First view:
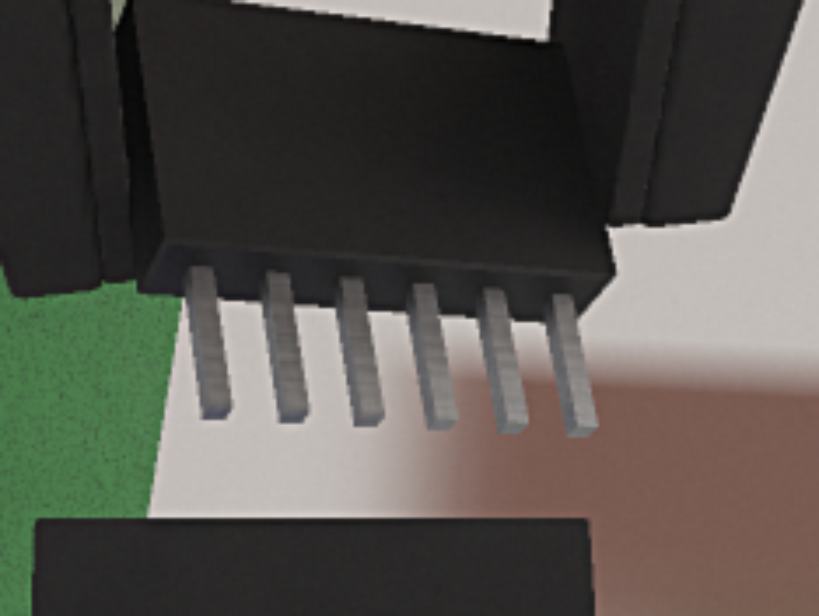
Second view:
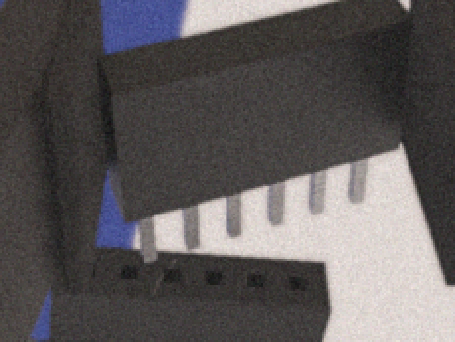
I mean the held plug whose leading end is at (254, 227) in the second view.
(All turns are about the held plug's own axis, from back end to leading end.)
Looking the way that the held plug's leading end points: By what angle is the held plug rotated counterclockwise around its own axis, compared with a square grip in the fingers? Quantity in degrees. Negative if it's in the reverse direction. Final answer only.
+19

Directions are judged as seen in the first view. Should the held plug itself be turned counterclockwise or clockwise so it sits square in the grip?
counterclockwise

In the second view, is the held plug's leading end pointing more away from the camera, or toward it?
away

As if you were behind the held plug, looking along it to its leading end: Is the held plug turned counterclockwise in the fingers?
yes

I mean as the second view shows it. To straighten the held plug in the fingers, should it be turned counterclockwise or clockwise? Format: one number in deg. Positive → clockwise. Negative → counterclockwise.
+19
